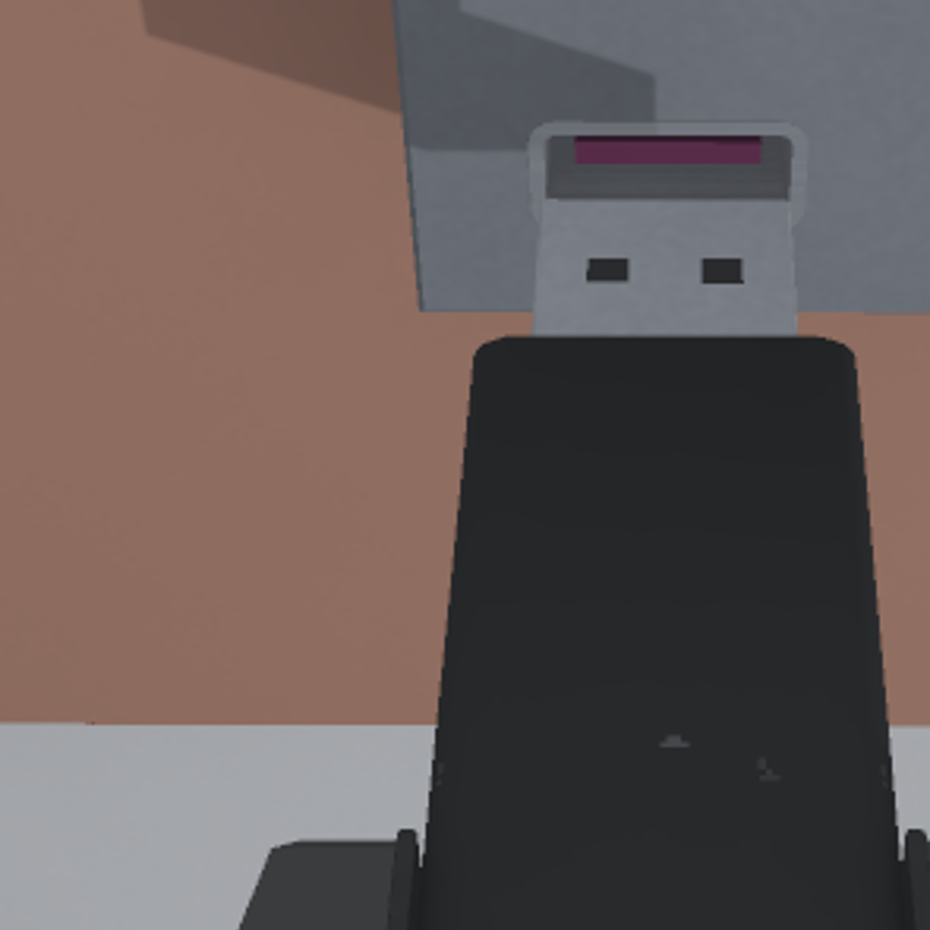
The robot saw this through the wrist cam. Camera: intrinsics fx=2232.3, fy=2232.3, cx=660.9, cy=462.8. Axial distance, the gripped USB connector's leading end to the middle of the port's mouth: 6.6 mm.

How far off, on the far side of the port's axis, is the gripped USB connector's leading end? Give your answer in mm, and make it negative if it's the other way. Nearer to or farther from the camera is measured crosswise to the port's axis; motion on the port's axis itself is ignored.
-1.3
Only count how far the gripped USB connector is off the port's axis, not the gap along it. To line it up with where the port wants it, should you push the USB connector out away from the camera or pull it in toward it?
Push out
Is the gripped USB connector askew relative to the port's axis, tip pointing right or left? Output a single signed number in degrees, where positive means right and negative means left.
0.3
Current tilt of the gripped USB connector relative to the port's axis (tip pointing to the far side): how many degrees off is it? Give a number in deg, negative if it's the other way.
-1.1
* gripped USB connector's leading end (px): (665, 233)
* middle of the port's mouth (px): (668, 176)
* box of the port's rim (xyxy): [543, 134, 793, 217]
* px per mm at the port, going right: 19.5
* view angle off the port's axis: 35.0°
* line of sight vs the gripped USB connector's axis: 37.5°
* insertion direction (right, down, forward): [0.00, -0.67, 0.74]
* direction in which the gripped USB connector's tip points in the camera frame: [0.00, -0.69, 0.73]
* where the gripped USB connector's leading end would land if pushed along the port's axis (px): (665, 156)
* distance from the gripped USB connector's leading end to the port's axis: 1.3 mm
